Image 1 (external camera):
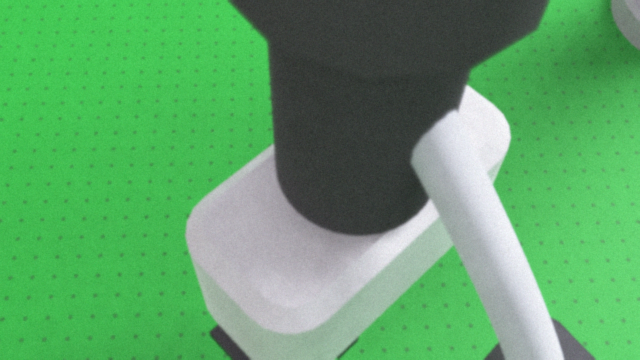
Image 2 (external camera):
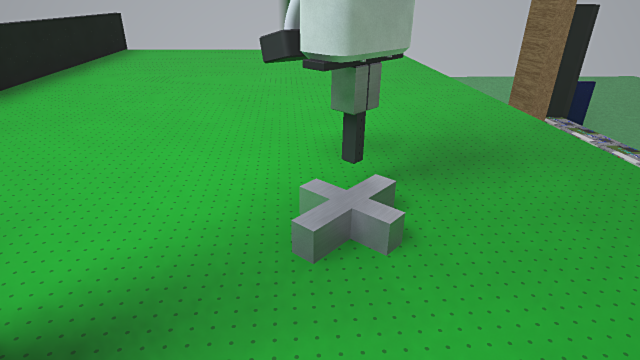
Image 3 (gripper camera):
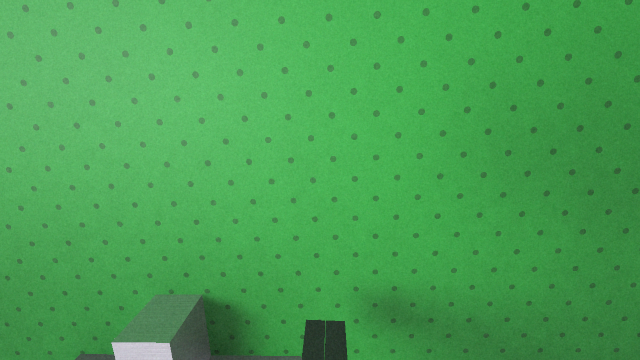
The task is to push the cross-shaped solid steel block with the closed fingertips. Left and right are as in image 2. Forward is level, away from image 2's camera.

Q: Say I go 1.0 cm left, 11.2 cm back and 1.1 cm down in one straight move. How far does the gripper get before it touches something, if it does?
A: About 4.4 cm
